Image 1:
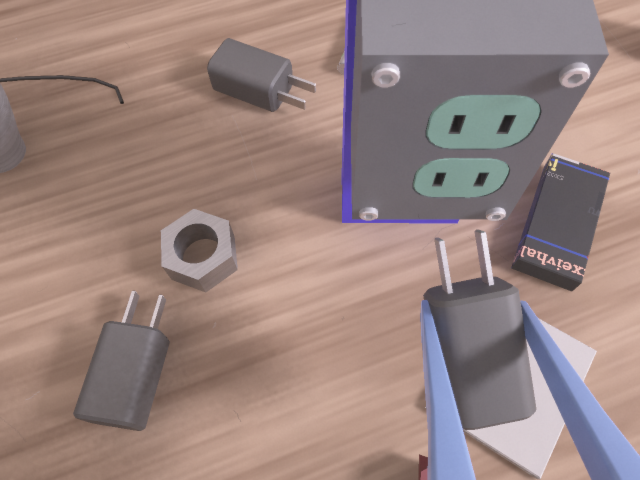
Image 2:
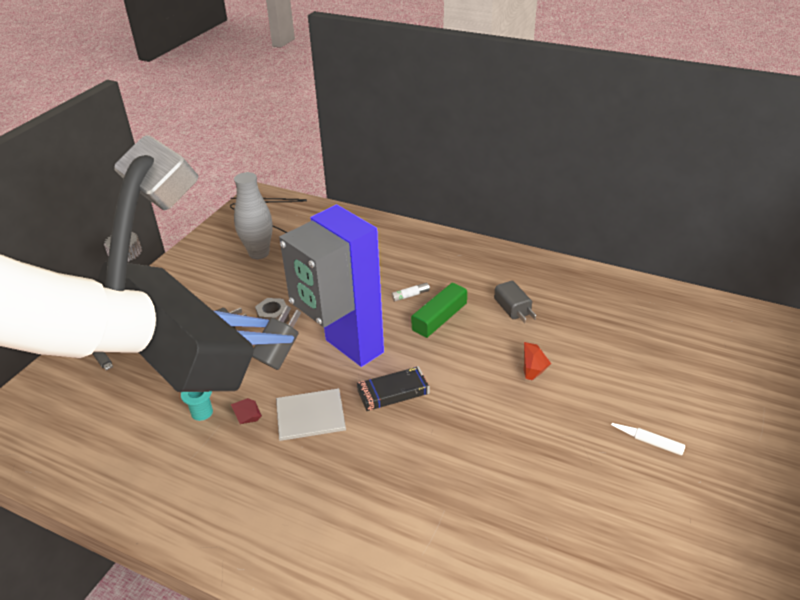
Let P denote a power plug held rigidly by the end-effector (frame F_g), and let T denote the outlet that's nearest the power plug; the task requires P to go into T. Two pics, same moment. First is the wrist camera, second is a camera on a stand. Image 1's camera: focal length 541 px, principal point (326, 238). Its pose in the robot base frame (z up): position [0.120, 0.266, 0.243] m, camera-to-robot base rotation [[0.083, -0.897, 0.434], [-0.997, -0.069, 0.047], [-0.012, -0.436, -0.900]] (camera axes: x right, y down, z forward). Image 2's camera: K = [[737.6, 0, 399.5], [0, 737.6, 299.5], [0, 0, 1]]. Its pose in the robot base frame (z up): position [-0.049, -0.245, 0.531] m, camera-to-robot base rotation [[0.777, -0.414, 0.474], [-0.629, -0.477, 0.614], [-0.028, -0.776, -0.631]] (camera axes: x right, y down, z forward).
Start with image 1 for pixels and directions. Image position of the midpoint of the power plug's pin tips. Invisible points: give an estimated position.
(459, 234)
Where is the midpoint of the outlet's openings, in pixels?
(459, 179)
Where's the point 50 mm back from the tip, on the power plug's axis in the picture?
(484, 389)
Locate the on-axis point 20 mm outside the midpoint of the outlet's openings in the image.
(466, 238)
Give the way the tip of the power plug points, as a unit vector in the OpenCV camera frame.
[-0.19, -0.97, -0.12]
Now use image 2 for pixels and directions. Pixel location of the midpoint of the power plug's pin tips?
(294, 308)
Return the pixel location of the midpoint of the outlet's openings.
(306, 295)
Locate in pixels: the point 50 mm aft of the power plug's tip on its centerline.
(267, 356)
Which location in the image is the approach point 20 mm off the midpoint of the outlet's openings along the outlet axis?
(289, 305)
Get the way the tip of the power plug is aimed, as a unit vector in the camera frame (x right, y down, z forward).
[0.45, -0.87, 0.20]
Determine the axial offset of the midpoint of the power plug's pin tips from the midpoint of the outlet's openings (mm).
15.4 mm
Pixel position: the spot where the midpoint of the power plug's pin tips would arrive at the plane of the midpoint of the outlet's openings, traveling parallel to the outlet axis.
(307, 301)
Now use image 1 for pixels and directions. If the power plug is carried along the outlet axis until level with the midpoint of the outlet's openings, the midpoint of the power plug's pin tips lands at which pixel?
(454, 190)
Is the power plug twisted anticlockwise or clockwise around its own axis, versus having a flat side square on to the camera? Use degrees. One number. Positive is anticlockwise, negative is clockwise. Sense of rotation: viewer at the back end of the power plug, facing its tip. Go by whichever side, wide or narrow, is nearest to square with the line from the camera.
-15
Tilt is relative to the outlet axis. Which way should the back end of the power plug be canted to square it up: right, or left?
It should be canted left.
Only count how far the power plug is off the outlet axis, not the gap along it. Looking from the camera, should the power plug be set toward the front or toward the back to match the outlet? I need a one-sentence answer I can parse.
It should be set toward the front.
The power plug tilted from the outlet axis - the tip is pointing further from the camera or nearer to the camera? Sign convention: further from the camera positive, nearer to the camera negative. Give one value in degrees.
-35
